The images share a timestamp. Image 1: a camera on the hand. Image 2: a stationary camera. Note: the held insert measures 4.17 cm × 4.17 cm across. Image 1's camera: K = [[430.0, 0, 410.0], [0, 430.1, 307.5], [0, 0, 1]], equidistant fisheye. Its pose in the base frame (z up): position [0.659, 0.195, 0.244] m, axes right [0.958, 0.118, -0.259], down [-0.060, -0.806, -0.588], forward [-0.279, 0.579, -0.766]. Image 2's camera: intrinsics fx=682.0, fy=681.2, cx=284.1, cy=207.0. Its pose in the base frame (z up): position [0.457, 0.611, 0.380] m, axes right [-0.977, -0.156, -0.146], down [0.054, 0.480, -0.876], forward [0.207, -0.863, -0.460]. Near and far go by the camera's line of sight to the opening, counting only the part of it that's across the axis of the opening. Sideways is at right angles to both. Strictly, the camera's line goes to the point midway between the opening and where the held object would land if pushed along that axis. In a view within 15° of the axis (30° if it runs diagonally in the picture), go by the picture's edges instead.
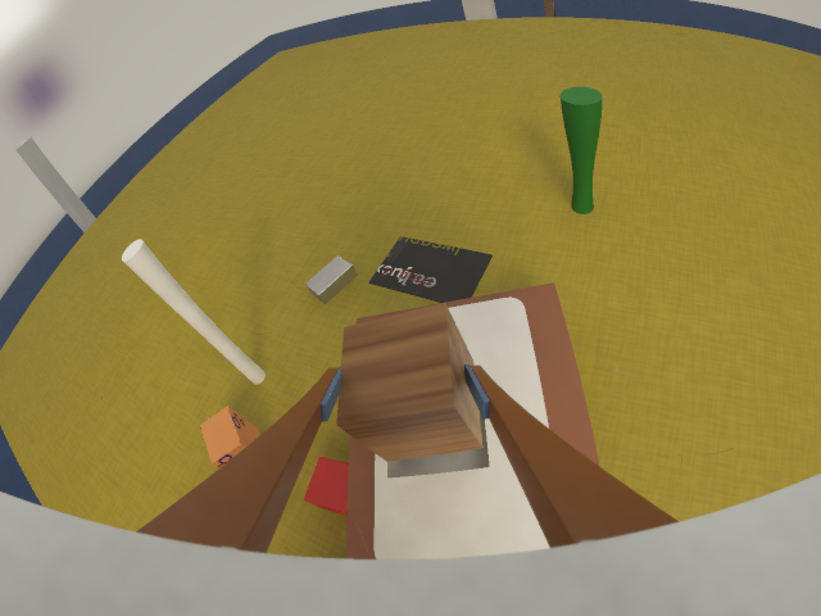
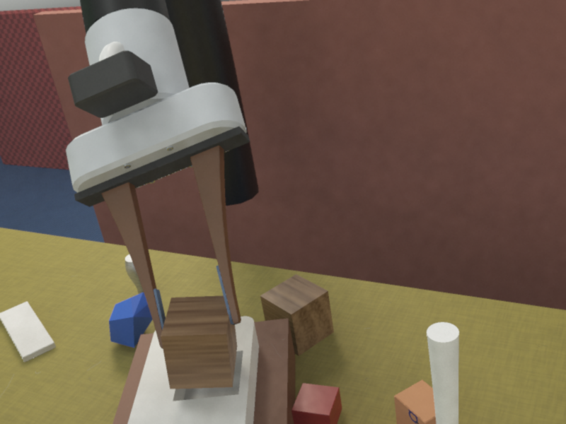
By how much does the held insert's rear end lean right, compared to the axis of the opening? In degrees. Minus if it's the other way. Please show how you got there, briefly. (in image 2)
Leading end at x=204, y=366
30 mm back along its center line: x=200, y=332
If it were straight, that would be at x=195, y=332
The difference has a component of 4.0 px right
At about 1.52 px/mm, that's 4.0 / 1.52 = 2.6 mm
Its rear end leans asin(2.6 / 30) = 5° that way, so its leading end points left
Answer: 5
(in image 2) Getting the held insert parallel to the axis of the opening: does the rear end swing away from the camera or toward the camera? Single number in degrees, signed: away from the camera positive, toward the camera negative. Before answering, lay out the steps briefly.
If it were straight, the held insert would be seen about 51° from end-on
It's seen about 50° from end-on
Its rear end leans 51 - 50 = 1° toward the camera, so its leading end points away from the camera
Answer: 1
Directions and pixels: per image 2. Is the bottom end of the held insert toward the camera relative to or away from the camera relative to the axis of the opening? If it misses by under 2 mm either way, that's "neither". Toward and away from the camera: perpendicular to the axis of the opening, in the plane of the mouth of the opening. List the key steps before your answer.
Image 2: leading end at x=204, y=366, opening at x=209, y=374
Image 1: leading end at x=431, y=410, opening at x=435, y=426
Let g be the gap along the axis, d the offset away from image 2's camera, and s the offset to the right in image 2
s ≈ -1.5 mm
In image 2 it looks 6.0 mm out along the axis: 0.77 g + 0.64 d = 6.0
In image 1 it looks 6.7 mm out along the axis: 0.41 g - 0.9 d + 0.15 s = 6.7
Solving: g = 10.3 mm, d = -3.0 mm
Answer: toward
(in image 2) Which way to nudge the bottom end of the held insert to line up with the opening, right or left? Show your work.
Leading end at x=204, y=366, opening at x=209, y=374
Gap along the axis ≈ 10.3 mm
Pushed straight in, it lands at x=207, y=378
Its miss has a component of 2.2 px left
Scale that way ≈ 1.45 px/mm
Offset = 2.2 / 1.45 = 1.5 mm
Answer: right
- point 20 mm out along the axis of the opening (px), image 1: x=425, y=408
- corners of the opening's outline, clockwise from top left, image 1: x=387, y=388, x=479, y=375, x=489, y=467, x=387, y=478
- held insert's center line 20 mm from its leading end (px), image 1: x=415, y=391
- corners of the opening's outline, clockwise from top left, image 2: x=182, y=356, x=243, y=350, x=238, y=394, x=172, y=401
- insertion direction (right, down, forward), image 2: [0.15, 0.88, 0.46]
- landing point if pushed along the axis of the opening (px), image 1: x=436, y=419
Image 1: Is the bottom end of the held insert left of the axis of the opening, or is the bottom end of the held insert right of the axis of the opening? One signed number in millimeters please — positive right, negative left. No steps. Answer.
2.0
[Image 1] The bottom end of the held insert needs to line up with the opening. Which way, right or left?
left
